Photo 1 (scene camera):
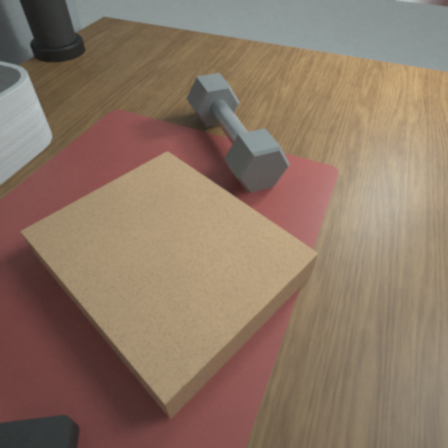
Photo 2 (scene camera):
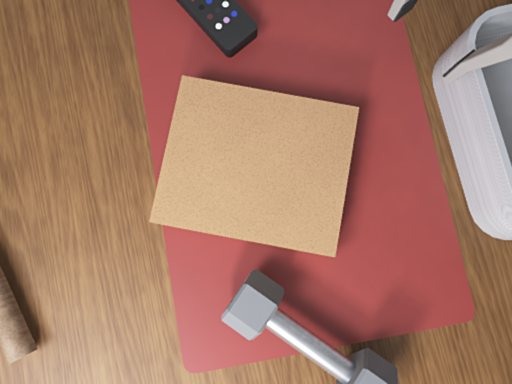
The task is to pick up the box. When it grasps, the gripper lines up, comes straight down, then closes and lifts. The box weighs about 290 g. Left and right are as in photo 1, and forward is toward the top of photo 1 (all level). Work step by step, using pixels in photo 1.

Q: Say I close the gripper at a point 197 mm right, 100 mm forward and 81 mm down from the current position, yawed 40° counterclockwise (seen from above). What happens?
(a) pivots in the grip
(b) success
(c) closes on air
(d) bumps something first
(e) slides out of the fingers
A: Open fingertips: [162, 162] and [203, 191]
Their height above the table: 20 mm
Way in: a finger hits the box at [195, 186].
Answer: d
